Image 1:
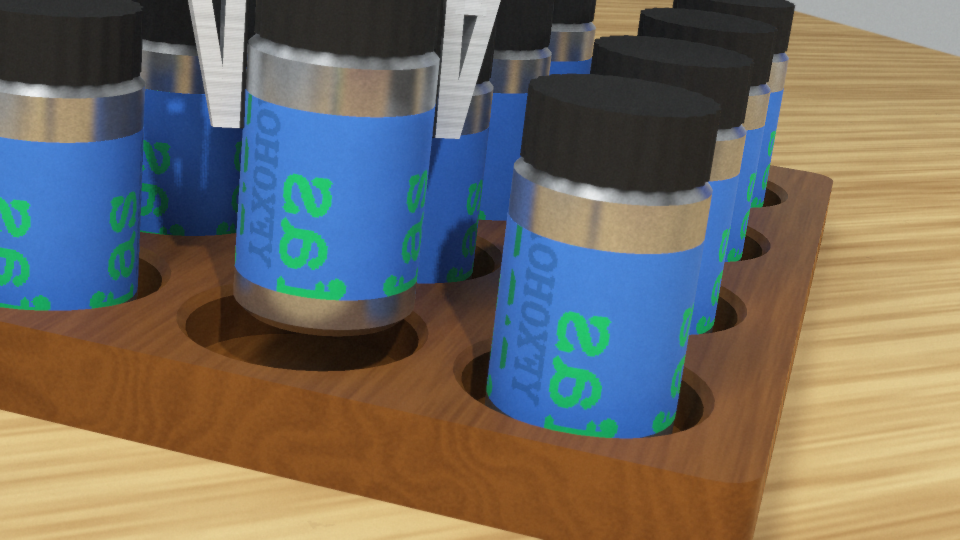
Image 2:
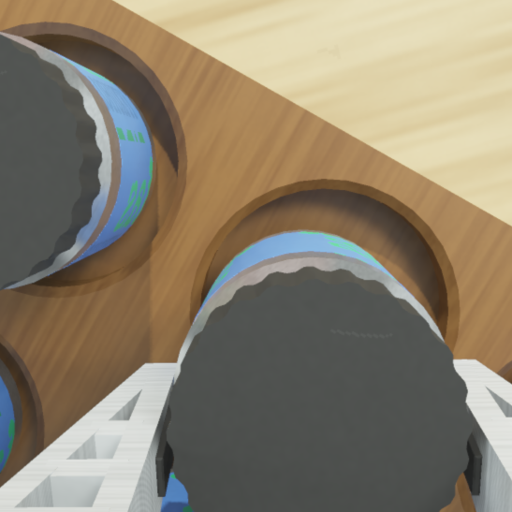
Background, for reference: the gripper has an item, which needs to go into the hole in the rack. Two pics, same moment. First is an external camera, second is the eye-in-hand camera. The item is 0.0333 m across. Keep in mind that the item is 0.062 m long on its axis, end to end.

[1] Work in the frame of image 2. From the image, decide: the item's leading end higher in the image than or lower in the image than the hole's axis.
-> lower

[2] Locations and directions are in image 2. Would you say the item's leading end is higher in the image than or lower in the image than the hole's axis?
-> lower

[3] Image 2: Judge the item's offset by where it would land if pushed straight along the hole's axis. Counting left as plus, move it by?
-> -3.7 mm

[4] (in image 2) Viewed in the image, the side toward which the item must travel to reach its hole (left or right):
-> Right

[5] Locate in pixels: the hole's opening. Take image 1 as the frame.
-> (303, 321)

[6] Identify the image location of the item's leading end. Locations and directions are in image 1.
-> (323, 306)

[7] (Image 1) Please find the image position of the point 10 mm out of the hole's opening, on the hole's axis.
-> (307, 270)

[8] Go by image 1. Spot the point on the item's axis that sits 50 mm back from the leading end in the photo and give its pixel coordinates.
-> (345, 37)

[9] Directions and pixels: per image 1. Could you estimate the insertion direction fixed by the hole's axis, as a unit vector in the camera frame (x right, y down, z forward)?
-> [-0.11, 0.94, 0.31]

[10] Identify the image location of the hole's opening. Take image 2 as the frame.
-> (323, 315)

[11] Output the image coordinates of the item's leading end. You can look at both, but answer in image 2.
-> (302, 327)

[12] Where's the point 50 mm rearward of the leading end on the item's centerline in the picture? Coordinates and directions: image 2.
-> (313, 402)

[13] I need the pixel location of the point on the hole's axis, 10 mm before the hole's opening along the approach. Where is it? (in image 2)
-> (326, 324)

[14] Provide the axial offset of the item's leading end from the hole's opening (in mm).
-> 2.4 mm

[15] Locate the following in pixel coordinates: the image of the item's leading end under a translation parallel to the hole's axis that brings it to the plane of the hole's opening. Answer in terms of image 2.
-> (302, 325)

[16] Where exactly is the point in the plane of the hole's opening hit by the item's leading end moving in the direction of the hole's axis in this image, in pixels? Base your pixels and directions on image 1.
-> (322, 318)
